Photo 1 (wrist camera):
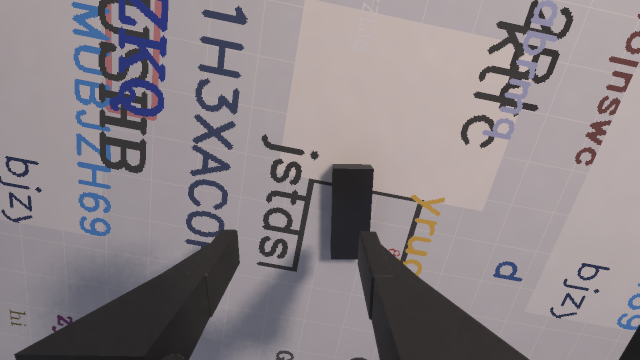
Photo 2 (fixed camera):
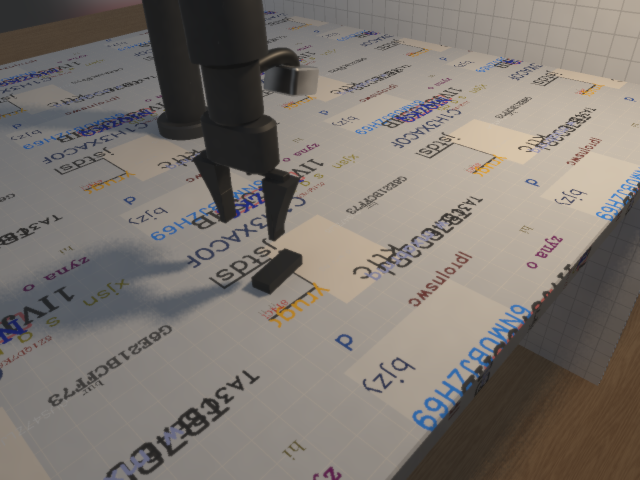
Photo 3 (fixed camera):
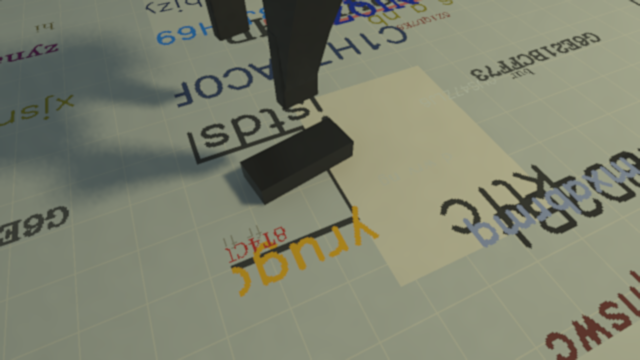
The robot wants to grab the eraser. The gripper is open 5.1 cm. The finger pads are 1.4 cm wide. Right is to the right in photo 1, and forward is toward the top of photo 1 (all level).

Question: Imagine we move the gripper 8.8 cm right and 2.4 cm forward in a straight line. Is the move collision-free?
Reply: Yes.
